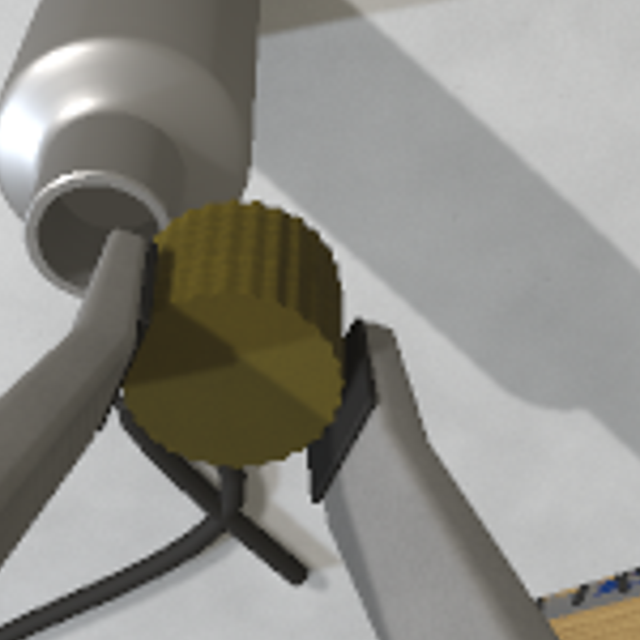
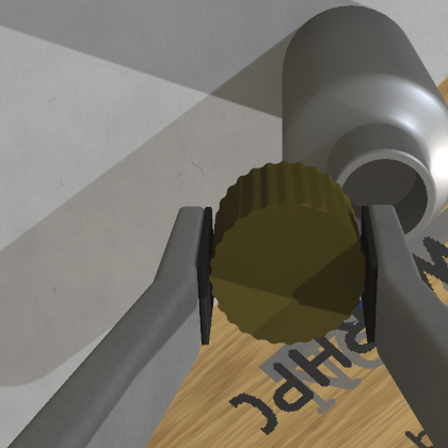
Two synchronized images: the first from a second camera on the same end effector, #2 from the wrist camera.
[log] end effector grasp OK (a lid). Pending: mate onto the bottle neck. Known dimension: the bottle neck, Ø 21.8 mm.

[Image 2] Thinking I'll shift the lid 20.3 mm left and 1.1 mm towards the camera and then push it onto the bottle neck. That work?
Not yet. That move goes the wrong way. Move the lid 20.3 mm right and 1.1 mm towards the camera. Then guide it straight on.
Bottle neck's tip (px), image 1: [99, 240]
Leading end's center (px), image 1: [240, 287]
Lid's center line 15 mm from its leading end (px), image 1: [233, 352]
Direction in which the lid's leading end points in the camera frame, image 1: [0.05, -0.54, 0.84]
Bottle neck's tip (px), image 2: [383, 200]
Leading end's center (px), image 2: [285, 227]
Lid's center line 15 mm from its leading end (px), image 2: [287, 259]
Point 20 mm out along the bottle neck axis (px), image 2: [394, 241]
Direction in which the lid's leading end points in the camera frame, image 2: [-0.04, -0.36, 0.93]
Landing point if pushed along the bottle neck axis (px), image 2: [285, 218]
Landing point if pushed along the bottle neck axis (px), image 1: [241, 268]
